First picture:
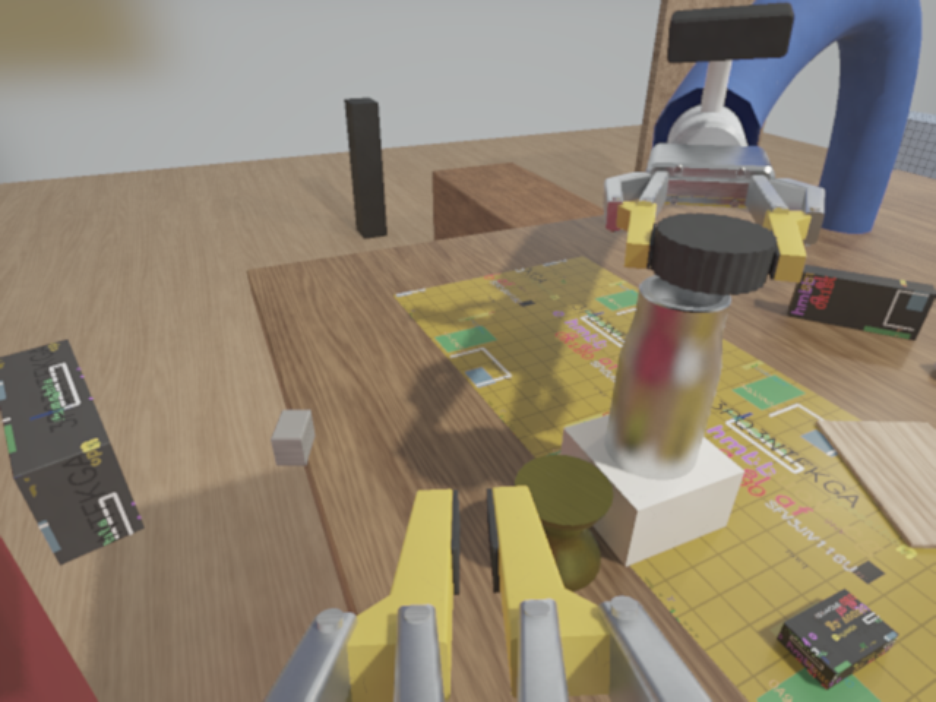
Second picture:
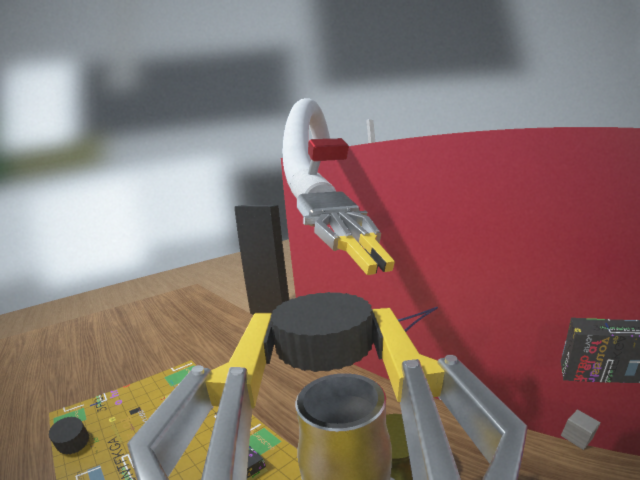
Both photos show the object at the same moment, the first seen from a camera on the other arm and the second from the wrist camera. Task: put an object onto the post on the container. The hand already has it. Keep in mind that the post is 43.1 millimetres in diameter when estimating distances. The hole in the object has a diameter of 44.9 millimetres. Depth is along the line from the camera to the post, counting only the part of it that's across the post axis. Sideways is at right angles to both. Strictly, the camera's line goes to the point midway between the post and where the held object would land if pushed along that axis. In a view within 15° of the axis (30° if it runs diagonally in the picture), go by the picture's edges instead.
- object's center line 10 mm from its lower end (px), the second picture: (322, 326)
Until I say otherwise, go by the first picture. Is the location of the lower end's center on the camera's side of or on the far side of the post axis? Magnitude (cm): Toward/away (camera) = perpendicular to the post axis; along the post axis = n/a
2.0 cm to the camera's side
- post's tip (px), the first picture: (684, 290)
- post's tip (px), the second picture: (340, 398)
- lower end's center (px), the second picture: (324, 343)
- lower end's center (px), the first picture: (706, 271)
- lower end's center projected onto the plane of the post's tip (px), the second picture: (327, 375)
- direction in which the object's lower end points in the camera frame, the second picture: [0.09, 0.98, 0.20]
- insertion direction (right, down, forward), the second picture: [0.09, 0.98, 0.20]
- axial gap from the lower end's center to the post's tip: 2.0 cm
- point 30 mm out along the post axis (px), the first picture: (697, 232)
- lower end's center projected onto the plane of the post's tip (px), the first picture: (696, 310)
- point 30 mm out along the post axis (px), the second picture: (336, 345)
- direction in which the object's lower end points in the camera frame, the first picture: [-0.01, 0.85, 0.53]
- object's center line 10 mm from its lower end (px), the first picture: (711, 250)
